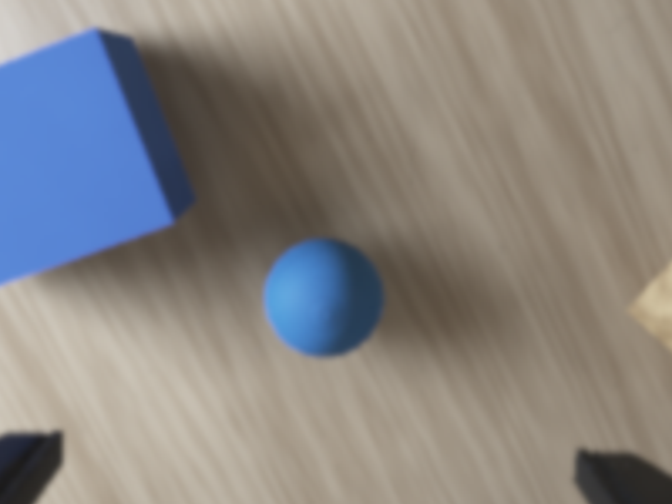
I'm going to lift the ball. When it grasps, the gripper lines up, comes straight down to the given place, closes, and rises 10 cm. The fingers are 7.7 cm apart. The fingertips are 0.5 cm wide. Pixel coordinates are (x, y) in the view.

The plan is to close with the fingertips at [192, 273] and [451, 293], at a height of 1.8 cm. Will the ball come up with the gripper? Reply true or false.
true
